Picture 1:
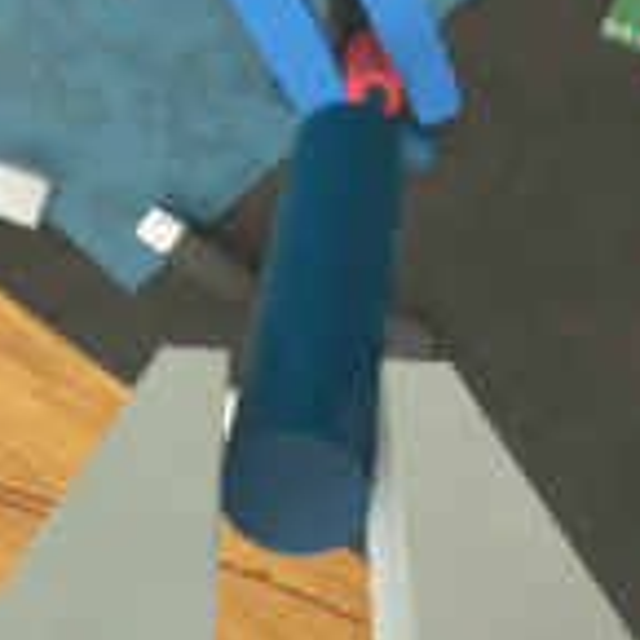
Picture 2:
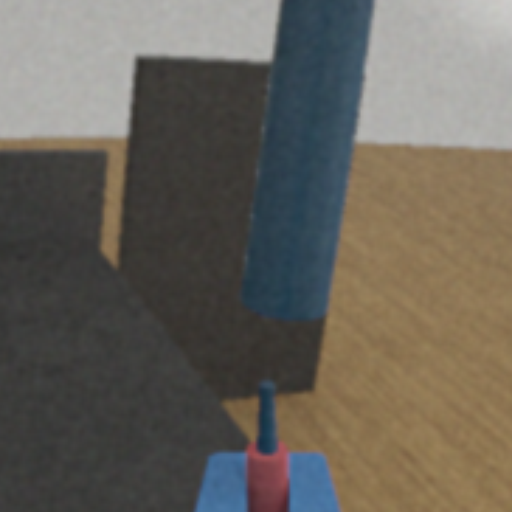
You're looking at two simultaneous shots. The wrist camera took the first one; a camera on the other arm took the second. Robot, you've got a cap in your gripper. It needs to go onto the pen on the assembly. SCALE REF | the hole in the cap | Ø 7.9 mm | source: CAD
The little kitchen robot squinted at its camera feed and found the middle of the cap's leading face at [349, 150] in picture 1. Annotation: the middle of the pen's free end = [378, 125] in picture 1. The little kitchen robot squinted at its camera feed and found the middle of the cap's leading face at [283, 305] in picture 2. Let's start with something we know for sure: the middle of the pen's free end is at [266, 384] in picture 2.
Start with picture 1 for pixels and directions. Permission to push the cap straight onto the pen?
Not yet. Swing the cap's rear end 6° right and 6° towards the camera, pivoting on its leading end. Shift the cap 3.2 mm right and 2.2 mm away from the camera. Then slide it straight on.
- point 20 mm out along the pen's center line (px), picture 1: [386, 193]
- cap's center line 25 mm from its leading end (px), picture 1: [328, 279]
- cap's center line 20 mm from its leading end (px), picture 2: [306, 149]
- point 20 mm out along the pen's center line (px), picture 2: [265, 242]
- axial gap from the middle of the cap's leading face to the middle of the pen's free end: 12.7 mm
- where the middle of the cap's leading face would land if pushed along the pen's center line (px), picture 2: [283, 395]
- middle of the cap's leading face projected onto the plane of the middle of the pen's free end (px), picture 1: [346, 109]
